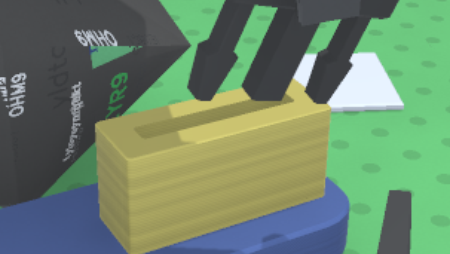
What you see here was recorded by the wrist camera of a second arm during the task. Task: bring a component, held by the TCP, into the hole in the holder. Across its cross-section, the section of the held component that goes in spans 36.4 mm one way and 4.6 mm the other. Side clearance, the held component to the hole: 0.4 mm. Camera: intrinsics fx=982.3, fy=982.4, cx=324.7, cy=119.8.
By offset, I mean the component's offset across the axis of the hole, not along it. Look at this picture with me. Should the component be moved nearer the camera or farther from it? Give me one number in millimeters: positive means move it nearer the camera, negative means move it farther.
-15.8 mm
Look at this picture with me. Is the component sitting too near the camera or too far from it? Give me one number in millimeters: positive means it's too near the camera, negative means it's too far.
+15.8 mm
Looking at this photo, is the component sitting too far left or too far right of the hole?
It's sitting too far right.
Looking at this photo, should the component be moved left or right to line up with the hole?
It should be moved left.
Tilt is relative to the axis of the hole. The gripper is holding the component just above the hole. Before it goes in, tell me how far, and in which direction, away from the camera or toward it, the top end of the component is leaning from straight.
2 degrees, toward the camera
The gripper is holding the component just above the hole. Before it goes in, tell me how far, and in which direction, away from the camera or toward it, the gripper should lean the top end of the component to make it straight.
2 degrees, away from the camera
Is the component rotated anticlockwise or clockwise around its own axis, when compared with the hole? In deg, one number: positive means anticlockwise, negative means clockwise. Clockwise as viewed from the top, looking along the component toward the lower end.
+1
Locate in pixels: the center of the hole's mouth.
(216,114)
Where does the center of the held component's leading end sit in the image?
(260,95)
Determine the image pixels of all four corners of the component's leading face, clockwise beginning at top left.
(185,85), (316,90), (328,104), (196,100)
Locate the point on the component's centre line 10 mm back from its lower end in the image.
(280,53)
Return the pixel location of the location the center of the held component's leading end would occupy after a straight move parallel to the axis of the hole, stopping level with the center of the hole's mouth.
(258,152)
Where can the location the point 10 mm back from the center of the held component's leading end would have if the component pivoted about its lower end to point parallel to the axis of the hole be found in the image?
(262,49)
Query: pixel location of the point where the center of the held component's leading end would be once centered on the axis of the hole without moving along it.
(217,59)
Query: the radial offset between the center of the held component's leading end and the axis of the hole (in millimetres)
18.1
